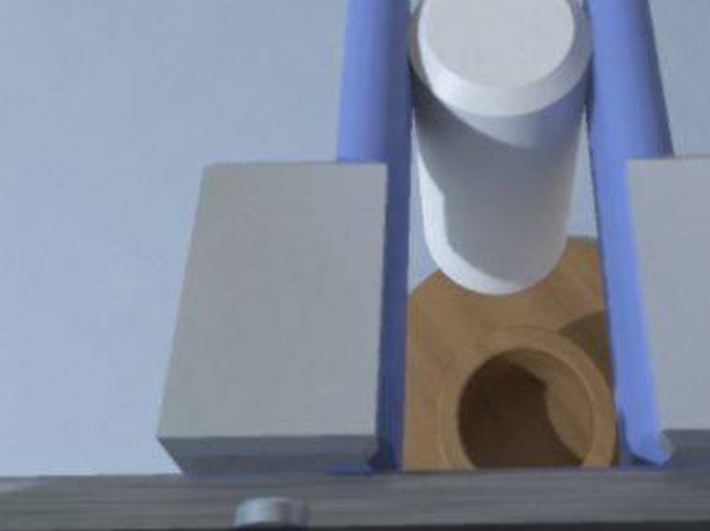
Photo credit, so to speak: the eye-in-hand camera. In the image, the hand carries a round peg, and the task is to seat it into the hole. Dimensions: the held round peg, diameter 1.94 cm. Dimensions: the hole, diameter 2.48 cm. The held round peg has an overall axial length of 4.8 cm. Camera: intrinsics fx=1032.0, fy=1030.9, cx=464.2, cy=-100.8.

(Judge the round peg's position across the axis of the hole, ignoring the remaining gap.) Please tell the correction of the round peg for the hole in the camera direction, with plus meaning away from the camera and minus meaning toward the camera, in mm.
-3.6 mm
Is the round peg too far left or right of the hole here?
left
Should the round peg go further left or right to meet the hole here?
right
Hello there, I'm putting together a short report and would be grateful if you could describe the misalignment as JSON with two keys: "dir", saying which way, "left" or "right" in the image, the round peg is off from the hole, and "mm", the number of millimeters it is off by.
{"dir": "left", "mm": 6.4}
